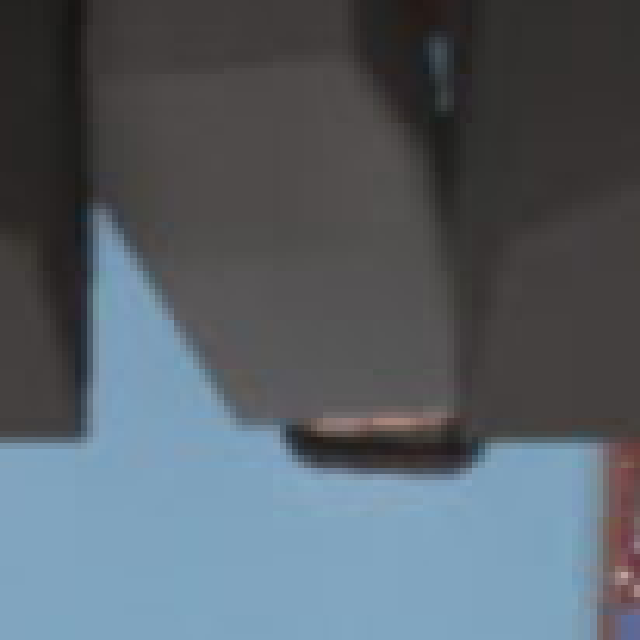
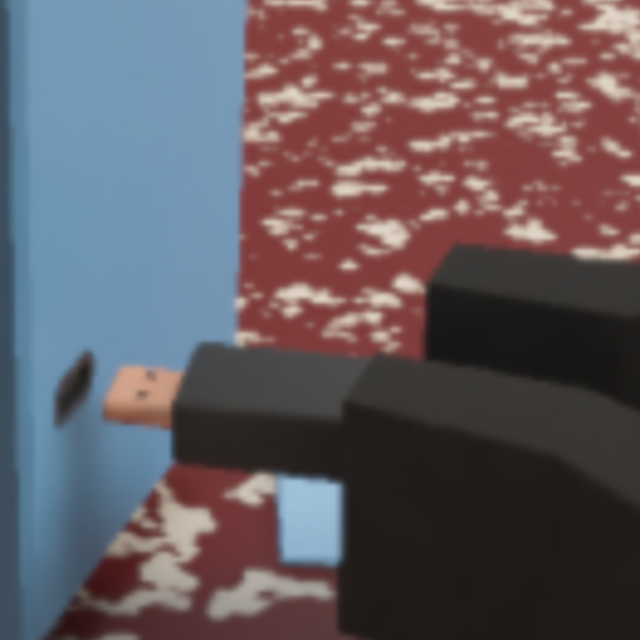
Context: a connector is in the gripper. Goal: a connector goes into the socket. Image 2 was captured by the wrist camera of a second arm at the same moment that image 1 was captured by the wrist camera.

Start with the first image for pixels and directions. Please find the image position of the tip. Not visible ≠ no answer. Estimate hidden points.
(379, 403)
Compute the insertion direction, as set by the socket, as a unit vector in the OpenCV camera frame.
[0.08, 0.33, 0.94]
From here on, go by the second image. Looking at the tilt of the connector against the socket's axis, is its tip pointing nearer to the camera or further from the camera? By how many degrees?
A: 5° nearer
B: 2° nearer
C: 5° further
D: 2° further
A
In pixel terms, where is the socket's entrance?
(74, 388)
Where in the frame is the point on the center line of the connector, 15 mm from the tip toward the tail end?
(270, 410)
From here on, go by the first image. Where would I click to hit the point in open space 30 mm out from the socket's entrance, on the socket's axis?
(361, 175)
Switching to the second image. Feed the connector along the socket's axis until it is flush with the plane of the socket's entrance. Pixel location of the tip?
(74, 387)
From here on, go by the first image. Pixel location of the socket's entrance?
(384, 426)
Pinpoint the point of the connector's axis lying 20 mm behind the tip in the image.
(314, 243)
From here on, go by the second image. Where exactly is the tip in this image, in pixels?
(112, 393)
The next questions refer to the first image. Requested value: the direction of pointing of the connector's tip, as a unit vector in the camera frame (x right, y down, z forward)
[0.18, 0.33, 0.93]
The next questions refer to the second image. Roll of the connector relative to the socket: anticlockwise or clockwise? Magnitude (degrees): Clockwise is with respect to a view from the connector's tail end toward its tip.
5° anticlockwise
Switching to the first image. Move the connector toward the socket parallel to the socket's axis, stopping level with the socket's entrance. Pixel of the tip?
(381, 427)
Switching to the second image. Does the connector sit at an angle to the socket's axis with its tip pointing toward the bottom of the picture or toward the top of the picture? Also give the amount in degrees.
3° down
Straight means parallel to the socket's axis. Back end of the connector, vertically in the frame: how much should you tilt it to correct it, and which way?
3°, down
